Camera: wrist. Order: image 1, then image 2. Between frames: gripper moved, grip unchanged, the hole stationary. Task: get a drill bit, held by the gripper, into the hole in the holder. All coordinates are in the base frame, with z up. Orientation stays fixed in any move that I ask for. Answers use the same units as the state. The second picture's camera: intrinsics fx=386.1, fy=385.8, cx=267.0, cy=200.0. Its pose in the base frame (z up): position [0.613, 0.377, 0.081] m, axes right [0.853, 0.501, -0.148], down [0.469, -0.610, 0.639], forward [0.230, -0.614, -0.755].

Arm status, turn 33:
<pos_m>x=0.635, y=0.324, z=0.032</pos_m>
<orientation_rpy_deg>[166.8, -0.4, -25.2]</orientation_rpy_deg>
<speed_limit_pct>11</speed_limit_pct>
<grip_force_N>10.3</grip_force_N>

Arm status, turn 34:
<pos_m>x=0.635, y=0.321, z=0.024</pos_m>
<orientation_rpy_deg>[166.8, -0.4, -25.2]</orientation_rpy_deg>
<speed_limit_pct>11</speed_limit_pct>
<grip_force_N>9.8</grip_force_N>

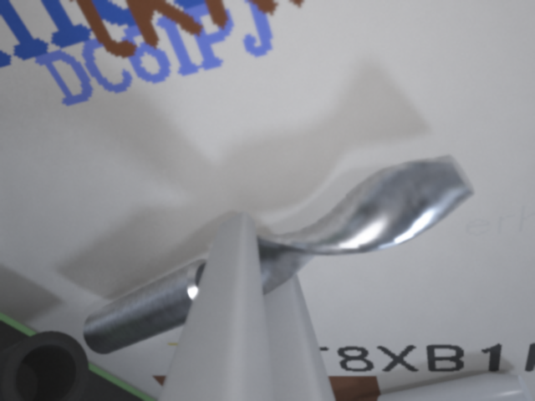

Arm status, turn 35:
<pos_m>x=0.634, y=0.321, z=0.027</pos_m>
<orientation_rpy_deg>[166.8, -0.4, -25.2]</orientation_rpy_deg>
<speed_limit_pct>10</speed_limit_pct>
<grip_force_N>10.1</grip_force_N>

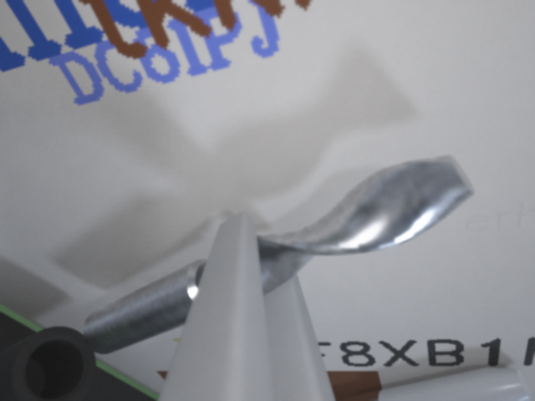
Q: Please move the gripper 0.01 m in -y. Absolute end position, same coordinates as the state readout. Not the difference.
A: x=0.634, y=0.311, z=0.027
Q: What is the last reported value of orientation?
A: [166.8, -0.4, -25.2]
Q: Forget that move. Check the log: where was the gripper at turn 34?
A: x=0.635, y=0.321, z=0.024
